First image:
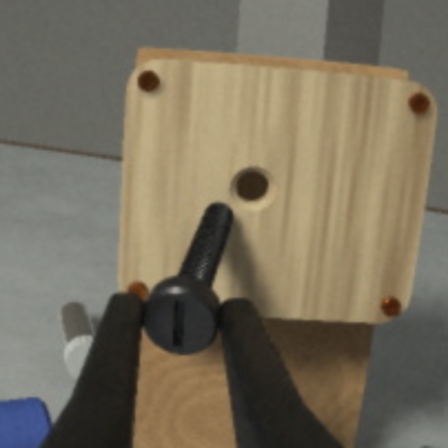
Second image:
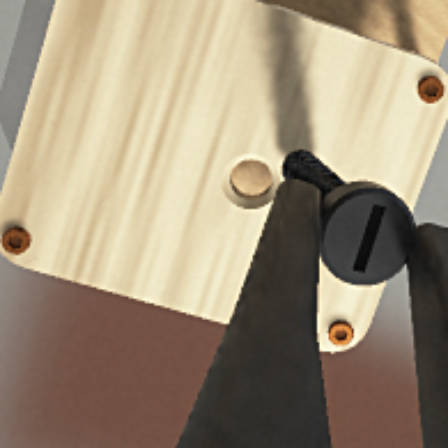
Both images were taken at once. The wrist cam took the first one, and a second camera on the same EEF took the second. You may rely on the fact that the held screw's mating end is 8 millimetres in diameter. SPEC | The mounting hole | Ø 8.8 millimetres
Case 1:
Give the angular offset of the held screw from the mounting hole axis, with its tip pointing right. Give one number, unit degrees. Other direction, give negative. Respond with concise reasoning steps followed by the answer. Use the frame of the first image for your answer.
Tip at (219,215)
50 mm back along its center line: (183,310)
If it were straight, that would be at (224,282)
The difference has a component of 40.5 px left
At about 5.14 px/mm, that's 40.5 / 5.14 = 7.9 mm
Its back end leans asin(7.9 / 50) = 9° that way, so its tip points right
Final answer: 9
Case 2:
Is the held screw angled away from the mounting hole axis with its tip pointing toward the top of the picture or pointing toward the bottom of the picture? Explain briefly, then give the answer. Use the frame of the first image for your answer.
Tip at (219,215)
50 mm back along its center line: (183,310)
If it were straight, that would be at (224,282)
The difference has a component of 29.9 px toward the bottom of the picture
At about 4.76 px/mm, that's 29.9 / 4.76 = 6.3 mm
Its back end leans asin(6.3 / 50) = 7° that way, so its tip points toward the top of the picture
Final answer: up
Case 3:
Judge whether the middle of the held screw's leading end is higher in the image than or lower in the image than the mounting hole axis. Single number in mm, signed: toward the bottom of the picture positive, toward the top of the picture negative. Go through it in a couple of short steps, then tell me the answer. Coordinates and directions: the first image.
Tip at (219,215), mounting hole at (253,189)
Gap along the axis ≈ 3.2 mm
Pushed straight in, it lands at (218,212)
Its miss has a component of 23.0 px toward the bottom of the picture
Scale that way ≈ 3.73 px/mm
Offset = 23.0 / 3.73 = 6.2 mm
Final answer: 6.2
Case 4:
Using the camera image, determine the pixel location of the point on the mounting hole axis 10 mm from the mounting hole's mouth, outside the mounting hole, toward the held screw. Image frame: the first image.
(255,198)
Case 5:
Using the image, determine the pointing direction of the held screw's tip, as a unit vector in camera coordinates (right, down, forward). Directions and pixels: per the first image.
[0.15, -0.40, 0.90]
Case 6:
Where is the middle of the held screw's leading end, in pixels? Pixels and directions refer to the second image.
(300,168)
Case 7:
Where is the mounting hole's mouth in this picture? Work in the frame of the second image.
(250,181)
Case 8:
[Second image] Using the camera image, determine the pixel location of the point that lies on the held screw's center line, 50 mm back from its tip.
(360,229)
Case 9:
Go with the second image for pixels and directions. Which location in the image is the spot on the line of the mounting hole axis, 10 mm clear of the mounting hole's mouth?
(248,196)
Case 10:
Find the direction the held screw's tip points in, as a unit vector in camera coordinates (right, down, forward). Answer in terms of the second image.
[-0.28, -0.15, 0.95]
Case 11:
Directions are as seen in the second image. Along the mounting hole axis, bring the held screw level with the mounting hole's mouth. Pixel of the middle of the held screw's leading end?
(300,163)
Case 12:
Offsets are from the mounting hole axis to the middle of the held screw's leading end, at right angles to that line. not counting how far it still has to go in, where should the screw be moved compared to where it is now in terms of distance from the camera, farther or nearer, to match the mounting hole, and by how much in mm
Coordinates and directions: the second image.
farther, 4.7 mm
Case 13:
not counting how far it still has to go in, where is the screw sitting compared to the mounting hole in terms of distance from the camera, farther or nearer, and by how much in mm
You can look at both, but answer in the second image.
nearer, 4.7 mm
